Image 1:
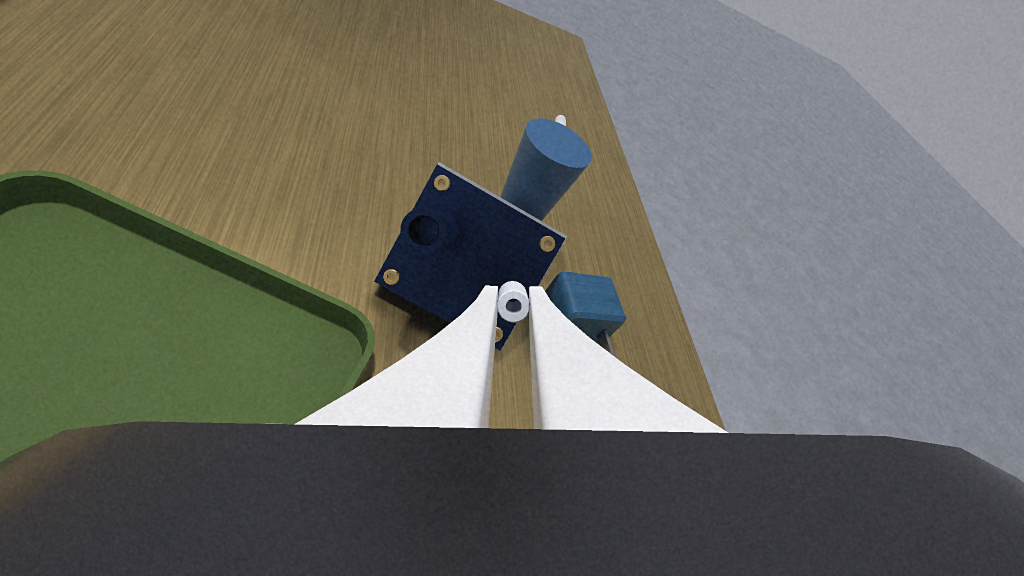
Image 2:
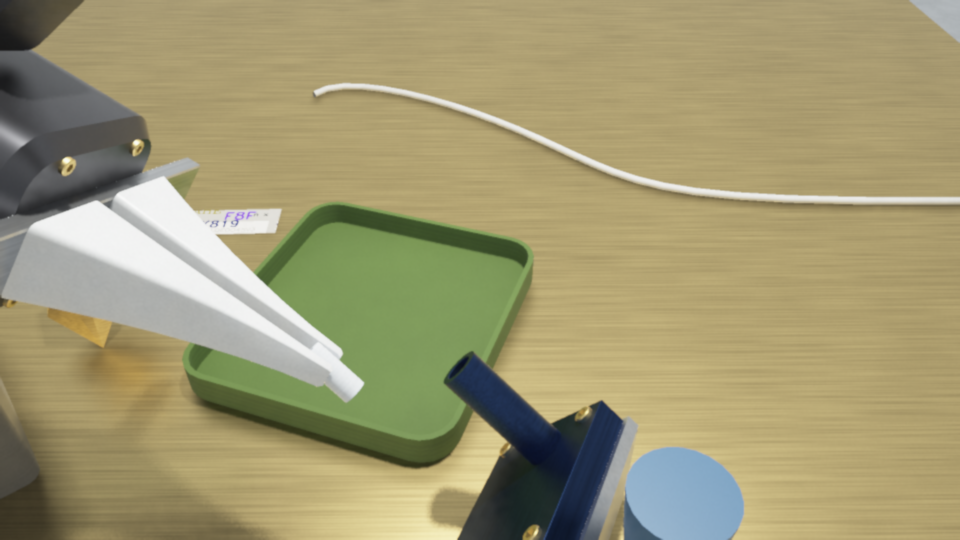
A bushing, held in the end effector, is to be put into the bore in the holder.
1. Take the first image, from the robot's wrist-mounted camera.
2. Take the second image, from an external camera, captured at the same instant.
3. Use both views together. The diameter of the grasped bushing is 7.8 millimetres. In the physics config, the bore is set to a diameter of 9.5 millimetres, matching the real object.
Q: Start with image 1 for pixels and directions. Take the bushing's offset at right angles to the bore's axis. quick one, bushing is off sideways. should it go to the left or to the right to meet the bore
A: to the left
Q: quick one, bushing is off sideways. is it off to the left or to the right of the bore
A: to the right
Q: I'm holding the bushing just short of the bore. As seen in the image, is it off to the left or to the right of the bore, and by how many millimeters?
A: To the right, 27.9 mm
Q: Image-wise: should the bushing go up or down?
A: Up
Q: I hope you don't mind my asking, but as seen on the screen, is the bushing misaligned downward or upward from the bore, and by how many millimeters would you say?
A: Downward, 17.2 mm
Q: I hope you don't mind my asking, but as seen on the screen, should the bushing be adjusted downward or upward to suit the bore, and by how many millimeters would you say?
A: Upward, 17.2 mm
